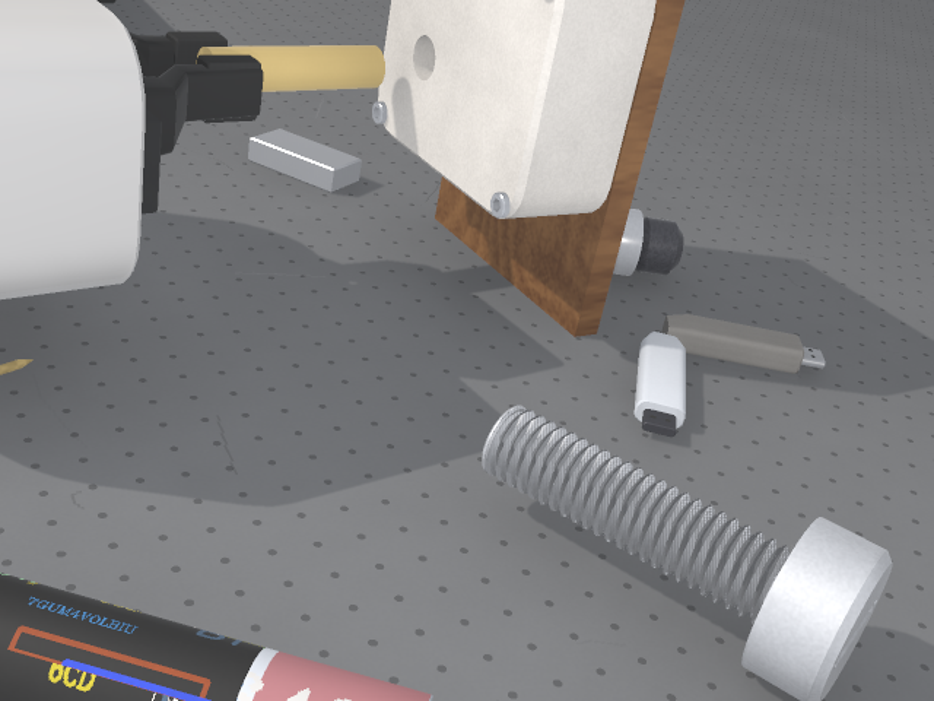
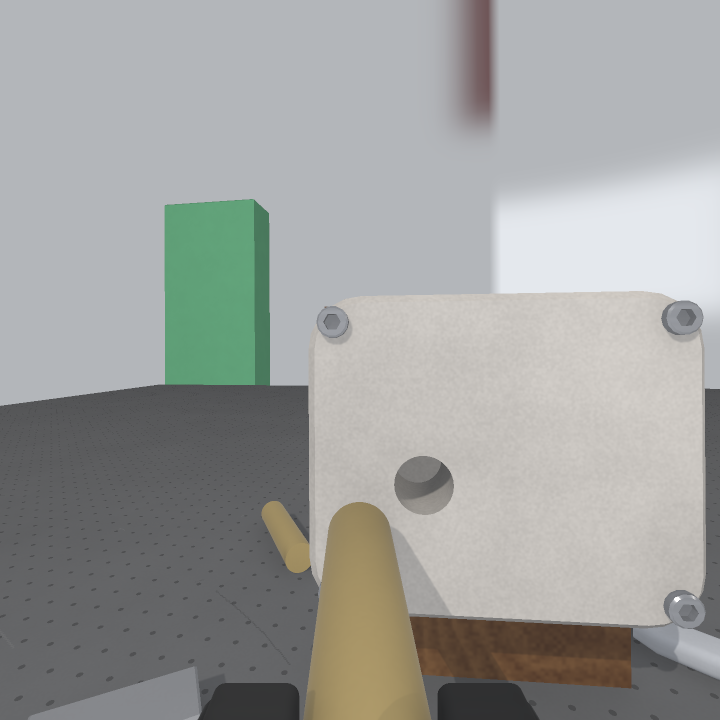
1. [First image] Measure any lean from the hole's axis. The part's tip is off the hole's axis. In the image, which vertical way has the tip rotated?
Up

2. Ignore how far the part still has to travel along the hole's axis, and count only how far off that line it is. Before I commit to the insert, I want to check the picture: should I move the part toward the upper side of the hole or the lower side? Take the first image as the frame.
Move it toward the upper side in the picture.

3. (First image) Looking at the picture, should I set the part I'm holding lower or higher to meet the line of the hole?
higher

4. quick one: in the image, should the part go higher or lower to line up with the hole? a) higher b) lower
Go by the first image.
a

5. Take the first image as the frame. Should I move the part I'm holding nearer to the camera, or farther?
I should move it nearer.

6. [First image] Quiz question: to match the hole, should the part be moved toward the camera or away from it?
Toward it

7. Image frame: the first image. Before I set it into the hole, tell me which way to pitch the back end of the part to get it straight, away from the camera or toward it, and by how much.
Away from the camera by 5°

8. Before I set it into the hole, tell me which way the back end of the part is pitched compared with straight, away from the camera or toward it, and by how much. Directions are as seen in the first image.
Toward the camera by 5°

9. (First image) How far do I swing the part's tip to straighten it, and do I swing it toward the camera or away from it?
5°, toward the camera
